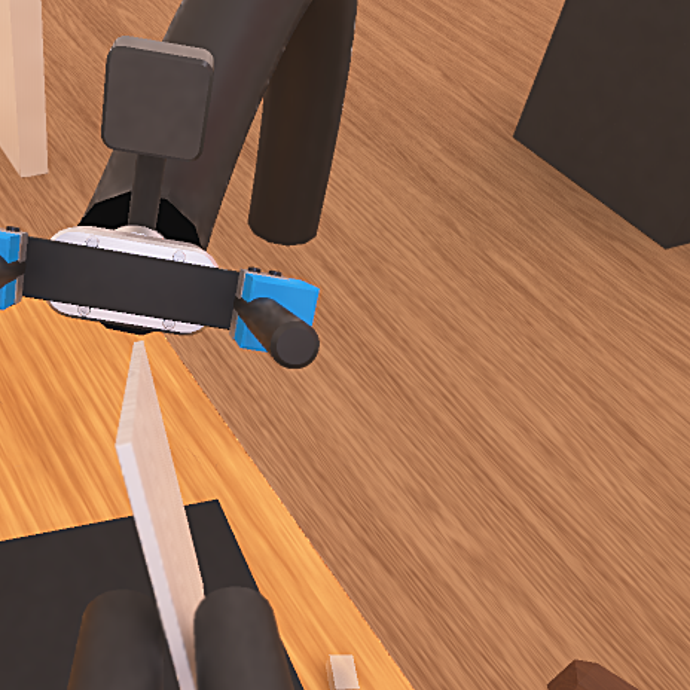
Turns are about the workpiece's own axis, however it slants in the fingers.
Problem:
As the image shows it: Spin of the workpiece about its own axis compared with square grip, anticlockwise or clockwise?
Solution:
anticlockwise
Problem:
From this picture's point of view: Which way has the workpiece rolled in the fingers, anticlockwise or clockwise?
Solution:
anticlockwise
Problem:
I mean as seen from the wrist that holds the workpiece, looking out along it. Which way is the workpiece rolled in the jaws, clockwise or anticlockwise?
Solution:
anticlockwise
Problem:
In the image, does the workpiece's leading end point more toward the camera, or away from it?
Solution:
away
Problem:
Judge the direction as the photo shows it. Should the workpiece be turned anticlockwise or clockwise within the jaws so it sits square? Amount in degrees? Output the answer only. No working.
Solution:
11.9° clockwise
